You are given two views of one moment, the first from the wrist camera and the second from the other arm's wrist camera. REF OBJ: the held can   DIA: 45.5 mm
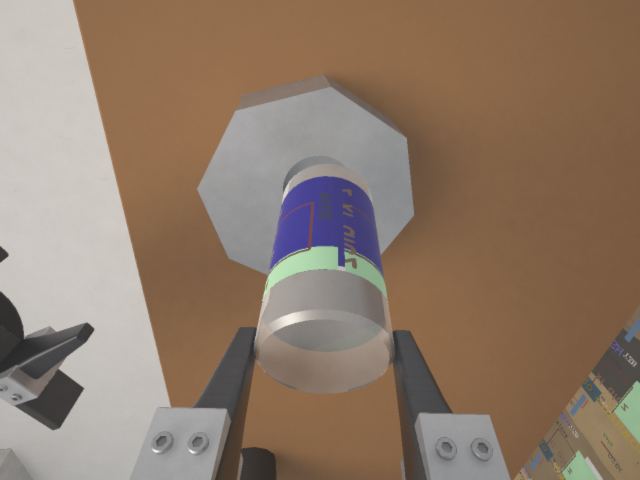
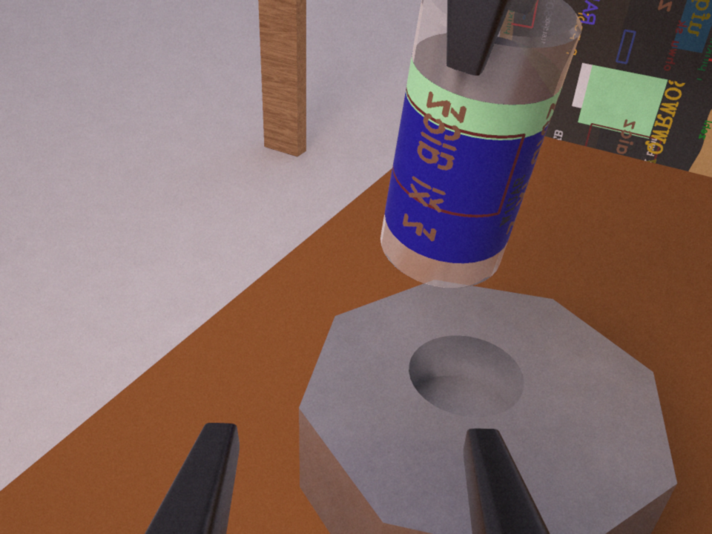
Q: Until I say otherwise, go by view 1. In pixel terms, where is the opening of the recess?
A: (318, 189)
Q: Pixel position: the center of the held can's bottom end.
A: (327, 202)
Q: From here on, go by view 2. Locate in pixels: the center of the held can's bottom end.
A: (439, 248)
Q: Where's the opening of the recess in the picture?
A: (466, 373)
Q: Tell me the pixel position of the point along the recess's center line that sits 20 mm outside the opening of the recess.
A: (473, 337)
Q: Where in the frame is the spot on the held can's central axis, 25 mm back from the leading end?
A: (453, 195)
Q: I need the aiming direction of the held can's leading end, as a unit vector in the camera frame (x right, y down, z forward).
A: [-0.10, 0.72, 0.68]
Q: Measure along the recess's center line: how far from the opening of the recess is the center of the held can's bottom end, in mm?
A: 56 mm
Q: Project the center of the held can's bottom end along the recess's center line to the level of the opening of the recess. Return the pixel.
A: (424, 357)
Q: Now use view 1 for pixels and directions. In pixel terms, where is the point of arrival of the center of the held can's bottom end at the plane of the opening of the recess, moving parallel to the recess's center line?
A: (319, 163)
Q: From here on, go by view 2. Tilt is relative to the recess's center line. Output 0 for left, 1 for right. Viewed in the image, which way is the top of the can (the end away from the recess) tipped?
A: 1
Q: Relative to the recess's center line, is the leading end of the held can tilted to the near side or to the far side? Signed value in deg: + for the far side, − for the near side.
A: 7.2
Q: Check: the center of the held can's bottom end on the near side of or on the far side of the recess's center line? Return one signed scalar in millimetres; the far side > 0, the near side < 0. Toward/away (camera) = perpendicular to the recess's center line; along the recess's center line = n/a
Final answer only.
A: 5
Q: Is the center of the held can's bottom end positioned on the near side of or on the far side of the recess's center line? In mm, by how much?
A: 5 mm to the far side
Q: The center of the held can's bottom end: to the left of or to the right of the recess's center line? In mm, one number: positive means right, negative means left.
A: -18
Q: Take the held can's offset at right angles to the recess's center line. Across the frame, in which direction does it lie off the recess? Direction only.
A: left
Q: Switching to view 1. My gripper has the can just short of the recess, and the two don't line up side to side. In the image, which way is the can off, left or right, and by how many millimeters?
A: Right, 4 mm
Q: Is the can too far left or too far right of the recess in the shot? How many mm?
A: Right, 4 mm
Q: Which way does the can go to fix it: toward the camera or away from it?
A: Away from the camera, 18 mm.
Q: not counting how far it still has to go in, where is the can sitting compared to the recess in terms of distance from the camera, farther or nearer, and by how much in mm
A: nearer, 18 mm
